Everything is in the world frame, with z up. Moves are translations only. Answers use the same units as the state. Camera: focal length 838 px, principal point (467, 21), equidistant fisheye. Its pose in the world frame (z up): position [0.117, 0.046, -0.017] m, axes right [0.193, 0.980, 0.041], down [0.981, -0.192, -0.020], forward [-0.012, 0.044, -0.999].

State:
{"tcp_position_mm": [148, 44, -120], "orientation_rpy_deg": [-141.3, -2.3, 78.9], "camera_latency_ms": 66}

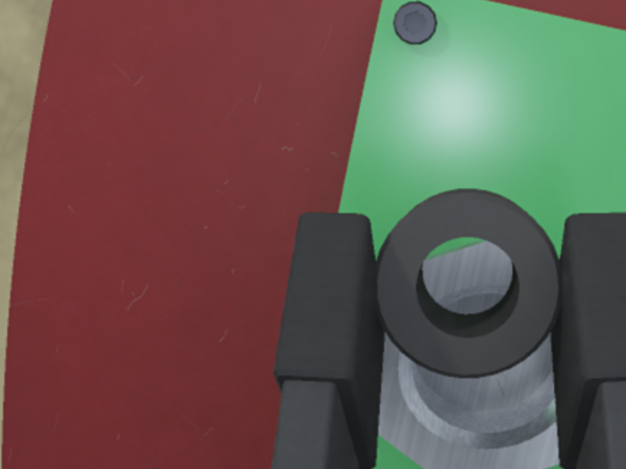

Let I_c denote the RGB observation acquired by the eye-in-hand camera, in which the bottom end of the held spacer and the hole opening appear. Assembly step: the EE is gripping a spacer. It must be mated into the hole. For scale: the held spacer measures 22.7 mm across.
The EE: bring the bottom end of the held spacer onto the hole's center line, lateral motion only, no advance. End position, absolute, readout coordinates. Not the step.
[168, 44, -120]

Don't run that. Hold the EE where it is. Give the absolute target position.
[148, 44, -120]
